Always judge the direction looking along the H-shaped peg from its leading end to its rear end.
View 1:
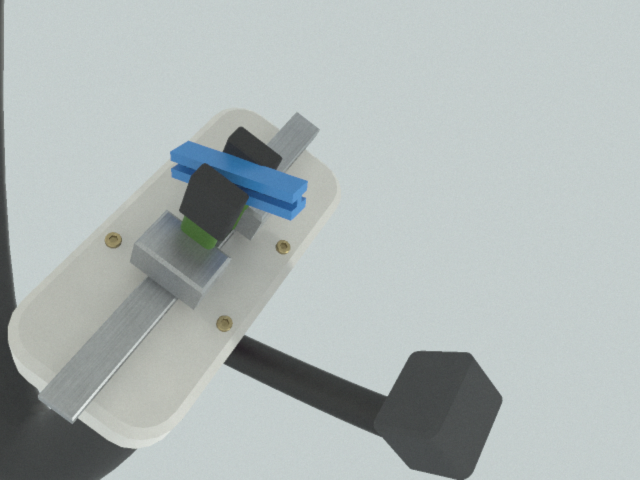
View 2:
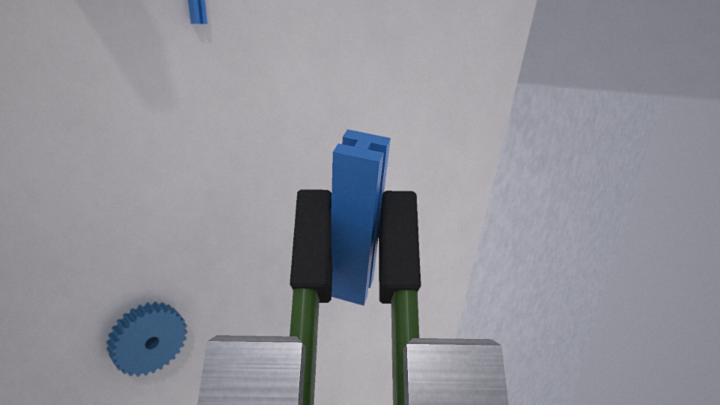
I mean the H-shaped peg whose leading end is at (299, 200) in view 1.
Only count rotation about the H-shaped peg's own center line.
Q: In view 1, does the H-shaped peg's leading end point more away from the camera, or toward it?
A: toward
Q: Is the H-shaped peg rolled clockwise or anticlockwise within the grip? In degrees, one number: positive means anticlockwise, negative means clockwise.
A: -16
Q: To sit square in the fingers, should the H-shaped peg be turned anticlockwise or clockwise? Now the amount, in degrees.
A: anticlockwise, 16 degrees
